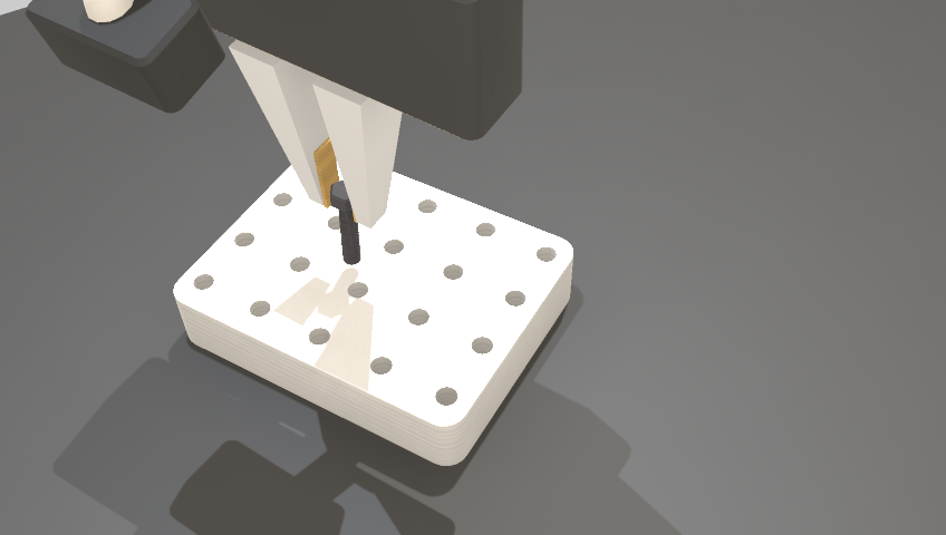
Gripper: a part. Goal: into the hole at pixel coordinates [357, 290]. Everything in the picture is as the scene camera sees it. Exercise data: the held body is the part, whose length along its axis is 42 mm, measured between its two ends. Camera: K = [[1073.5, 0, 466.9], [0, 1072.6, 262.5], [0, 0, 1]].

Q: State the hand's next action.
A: Tilt the part's upper end 2° left, pivoting on its tip. Move the part 12.6 mm closer to the camera. Then guide it straight in.
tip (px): (352, 258)
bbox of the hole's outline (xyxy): [347, 282, 368, 297]
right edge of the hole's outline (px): (368, 288)
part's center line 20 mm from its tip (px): (349, 227)
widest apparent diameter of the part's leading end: 18 px
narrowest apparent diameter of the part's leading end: 13 px
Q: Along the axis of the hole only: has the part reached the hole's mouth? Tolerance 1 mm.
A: no
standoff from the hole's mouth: 6.7 mm
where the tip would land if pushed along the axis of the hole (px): (353, 268)
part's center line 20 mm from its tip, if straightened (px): (347, 227)
